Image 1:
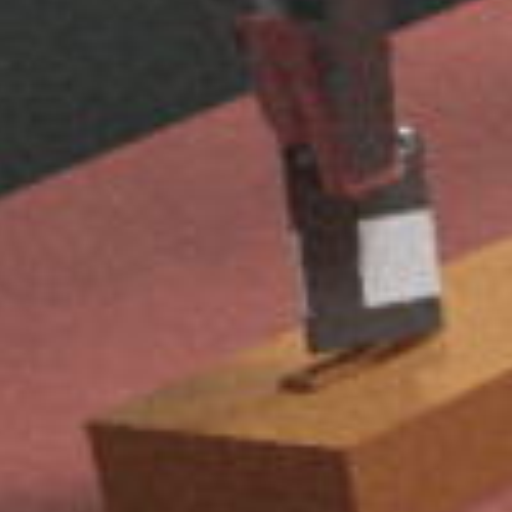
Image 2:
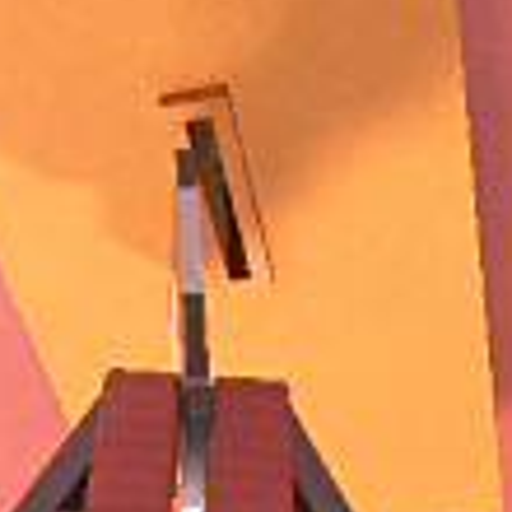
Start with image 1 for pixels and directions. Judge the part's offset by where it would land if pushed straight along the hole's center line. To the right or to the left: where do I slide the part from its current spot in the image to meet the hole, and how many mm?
To the left, 3.3 mm
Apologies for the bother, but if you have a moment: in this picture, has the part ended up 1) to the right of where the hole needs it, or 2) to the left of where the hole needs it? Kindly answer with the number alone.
1
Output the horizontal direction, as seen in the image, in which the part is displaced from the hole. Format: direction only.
right
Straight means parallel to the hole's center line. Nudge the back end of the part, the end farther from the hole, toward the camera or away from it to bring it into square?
Toward the camera
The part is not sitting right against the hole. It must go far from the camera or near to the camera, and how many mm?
Far from the camera, by 3.0 mm.
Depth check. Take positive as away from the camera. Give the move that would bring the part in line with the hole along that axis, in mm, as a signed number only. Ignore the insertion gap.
+3.0
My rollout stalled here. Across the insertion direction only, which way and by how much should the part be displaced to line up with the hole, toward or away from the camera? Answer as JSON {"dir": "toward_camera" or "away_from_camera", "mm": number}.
{"dir": "away_from_camera", "mm": 3.0}
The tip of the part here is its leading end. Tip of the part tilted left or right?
Left
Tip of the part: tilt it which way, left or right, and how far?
4° to the right
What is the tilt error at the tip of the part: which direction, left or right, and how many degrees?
Left, 4°
